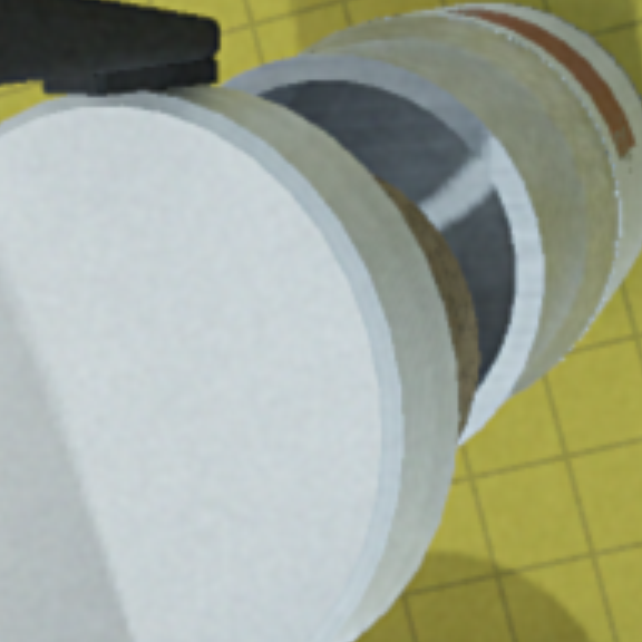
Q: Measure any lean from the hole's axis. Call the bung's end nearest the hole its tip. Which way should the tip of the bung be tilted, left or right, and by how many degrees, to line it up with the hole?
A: Left, 15 degrees
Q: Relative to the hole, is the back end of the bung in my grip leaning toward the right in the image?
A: No
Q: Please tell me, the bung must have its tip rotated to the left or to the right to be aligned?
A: To the left.
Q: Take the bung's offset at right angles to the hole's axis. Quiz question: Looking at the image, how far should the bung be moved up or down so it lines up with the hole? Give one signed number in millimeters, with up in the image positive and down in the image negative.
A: +4.2 mm
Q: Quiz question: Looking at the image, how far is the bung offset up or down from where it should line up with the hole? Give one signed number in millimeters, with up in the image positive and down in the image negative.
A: -4.2 mm
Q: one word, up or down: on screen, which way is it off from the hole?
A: down
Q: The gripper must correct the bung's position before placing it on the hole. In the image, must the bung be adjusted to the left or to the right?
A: To the left
